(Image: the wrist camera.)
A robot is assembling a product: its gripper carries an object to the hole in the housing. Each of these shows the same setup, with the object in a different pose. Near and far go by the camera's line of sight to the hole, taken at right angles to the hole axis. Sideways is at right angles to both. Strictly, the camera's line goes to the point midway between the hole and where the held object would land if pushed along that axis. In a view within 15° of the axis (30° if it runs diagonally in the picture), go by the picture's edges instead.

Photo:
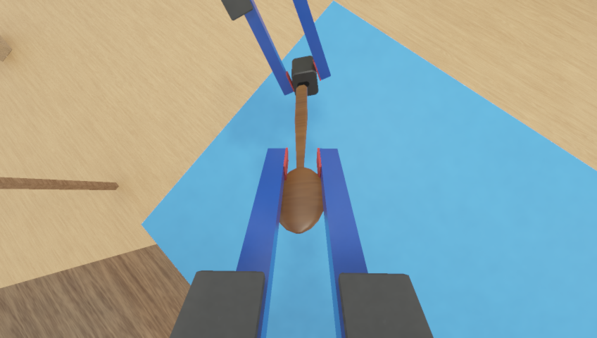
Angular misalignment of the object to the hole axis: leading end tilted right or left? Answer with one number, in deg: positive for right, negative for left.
2

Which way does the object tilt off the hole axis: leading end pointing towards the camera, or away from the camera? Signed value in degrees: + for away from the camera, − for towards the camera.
0

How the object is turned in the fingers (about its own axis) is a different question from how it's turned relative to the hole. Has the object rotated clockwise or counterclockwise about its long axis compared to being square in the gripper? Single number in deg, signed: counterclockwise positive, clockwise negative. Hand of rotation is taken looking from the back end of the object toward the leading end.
11

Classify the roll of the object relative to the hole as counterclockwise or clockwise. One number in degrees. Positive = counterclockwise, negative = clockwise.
2

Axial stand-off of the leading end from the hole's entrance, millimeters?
25.4 mm

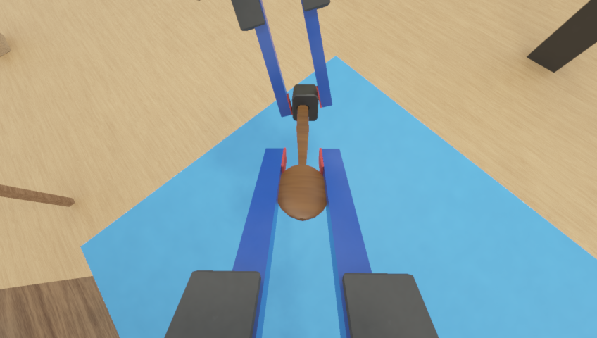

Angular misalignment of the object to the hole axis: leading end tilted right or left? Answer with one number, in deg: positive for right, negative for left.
0

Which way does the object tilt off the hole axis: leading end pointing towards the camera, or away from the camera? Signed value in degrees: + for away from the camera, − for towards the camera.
0

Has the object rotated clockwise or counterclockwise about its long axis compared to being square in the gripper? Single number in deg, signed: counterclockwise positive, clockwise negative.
-3

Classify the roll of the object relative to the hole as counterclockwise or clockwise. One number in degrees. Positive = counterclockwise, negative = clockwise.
-3

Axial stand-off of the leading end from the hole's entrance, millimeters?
Can't tell exactly from this far: about 0 to 6 mm. A closer look would settle it.

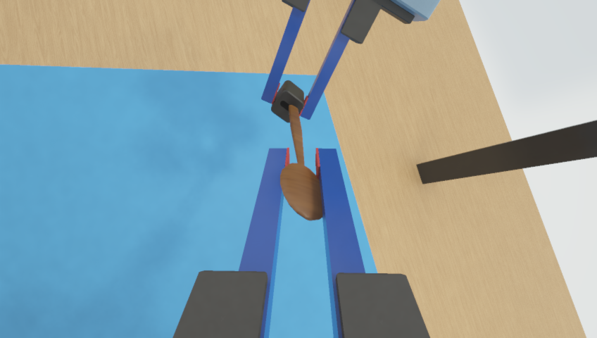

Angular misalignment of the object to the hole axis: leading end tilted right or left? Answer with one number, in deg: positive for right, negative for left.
-5

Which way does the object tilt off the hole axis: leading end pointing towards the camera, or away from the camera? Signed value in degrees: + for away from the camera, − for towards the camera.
1

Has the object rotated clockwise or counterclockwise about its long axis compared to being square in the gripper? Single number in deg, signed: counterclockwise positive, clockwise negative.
-29

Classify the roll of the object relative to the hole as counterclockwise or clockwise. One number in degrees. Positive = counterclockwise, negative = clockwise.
9

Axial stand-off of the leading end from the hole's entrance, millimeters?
Can't tell exactly from this far: about 0 to 7 mm. A closer look would settle it.

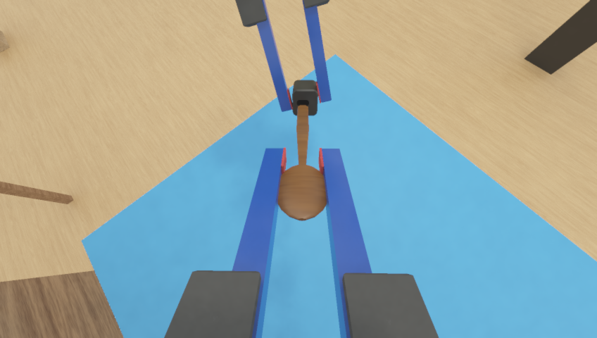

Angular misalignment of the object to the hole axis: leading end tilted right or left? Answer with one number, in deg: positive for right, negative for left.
0

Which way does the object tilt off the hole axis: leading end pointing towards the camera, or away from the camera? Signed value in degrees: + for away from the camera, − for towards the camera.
0

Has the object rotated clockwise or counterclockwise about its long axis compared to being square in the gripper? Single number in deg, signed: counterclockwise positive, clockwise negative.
0

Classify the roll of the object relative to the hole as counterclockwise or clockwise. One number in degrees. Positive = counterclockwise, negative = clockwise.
0

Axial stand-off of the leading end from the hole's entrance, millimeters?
Can't tell exactly from this far: about 0 to 15 mm. A closer look would settle it.

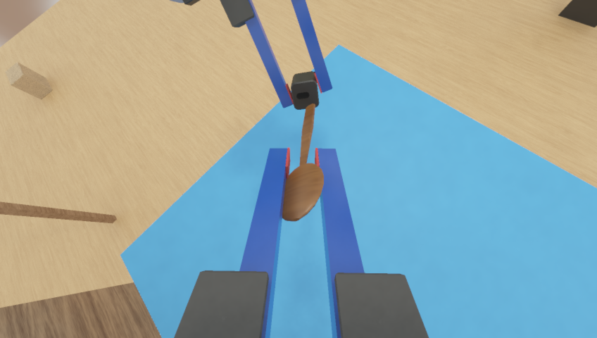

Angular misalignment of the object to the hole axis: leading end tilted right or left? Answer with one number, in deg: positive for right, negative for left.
3

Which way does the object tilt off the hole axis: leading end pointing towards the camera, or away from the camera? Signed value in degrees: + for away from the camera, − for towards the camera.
0

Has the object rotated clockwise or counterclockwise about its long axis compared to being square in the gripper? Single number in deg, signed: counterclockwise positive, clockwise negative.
31

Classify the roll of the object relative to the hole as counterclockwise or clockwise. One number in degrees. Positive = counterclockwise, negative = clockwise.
22

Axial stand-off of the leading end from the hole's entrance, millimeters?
Can't tell exactly from this far: about 0 to 13 mm. A closer look would settle it.

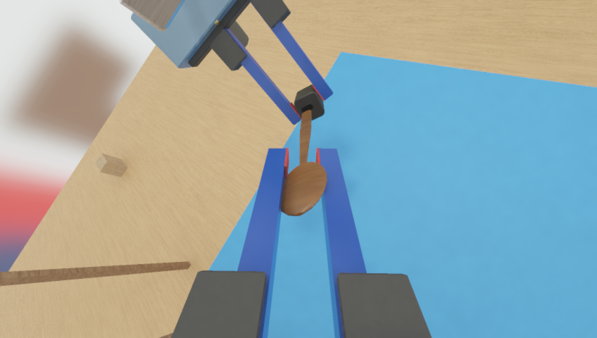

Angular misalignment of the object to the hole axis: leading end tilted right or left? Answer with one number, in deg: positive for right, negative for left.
0

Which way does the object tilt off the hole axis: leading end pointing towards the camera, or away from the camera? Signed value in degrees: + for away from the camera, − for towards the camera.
0

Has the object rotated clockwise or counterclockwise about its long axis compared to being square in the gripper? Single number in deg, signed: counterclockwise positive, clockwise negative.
27

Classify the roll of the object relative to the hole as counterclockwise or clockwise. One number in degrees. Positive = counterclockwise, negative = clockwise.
0

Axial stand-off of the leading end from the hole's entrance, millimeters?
Can't tell exactly from this far: about 0 to 16 mm. A closer look would settle it.

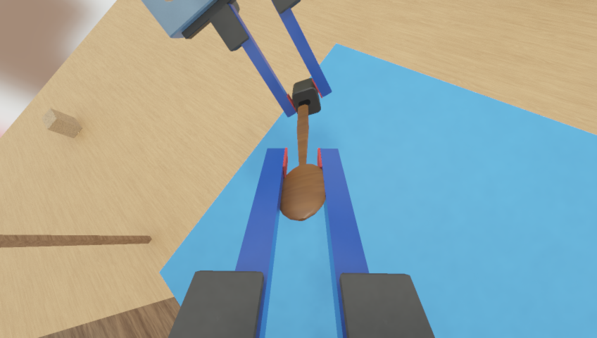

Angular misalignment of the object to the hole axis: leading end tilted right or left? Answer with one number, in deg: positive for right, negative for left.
0

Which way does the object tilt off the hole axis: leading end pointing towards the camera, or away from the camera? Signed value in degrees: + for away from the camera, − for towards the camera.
0

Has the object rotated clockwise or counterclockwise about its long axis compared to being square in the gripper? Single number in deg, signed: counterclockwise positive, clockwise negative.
19

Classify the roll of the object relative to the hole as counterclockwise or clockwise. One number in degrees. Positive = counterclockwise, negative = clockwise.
2

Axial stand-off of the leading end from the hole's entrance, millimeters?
Can't tell exactly from this far: about 0 to 17 mm. A closer look would settle it.

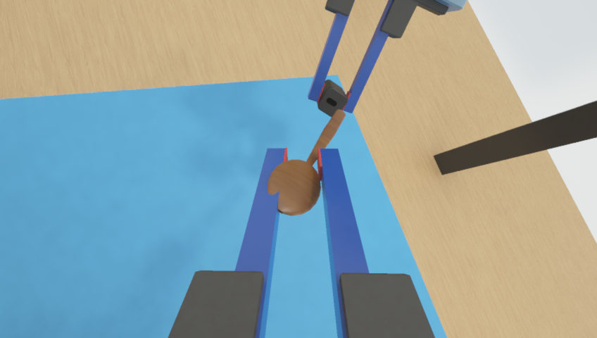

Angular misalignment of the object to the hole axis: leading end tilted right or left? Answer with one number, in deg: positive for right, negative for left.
18

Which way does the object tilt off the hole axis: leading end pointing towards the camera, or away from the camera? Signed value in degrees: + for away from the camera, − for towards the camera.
10

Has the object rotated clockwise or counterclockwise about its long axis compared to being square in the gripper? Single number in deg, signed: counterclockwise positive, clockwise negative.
-28

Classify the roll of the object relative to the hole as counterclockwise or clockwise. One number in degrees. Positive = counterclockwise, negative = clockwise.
4

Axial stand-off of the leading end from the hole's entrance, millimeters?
Can't tell exactly from this far: about 11 to 36 mm. A closer look would settle it.
